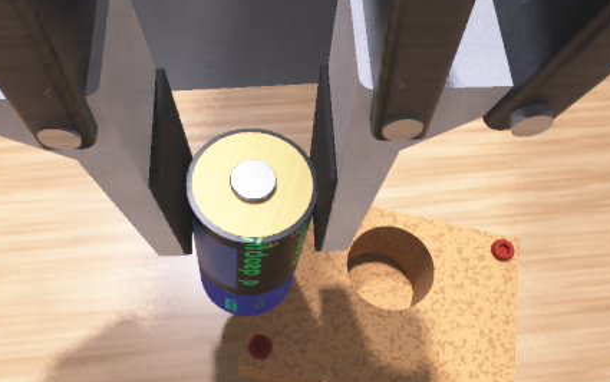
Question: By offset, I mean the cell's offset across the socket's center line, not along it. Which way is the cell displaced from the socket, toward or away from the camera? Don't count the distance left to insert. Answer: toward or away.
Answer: toward
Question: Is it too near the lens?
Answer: Yes
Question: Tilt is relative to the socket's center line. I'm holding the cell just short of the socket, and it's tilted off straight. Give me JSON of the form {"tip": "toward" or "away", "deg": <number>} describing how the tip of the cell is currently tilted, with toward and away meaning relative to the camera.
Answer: {"tip": "toward", "deg": 3}
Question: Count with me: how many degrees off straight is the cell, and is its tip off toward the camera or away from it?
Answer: 3 degrees, toward the camera.
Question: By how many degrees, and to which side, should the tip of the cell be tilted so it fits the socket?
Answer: 2° to the right
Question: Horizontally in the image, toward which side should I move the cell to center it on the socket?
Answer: The right.
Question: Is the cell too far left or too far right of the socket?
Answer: left
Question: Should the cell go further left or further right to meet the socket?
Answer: right
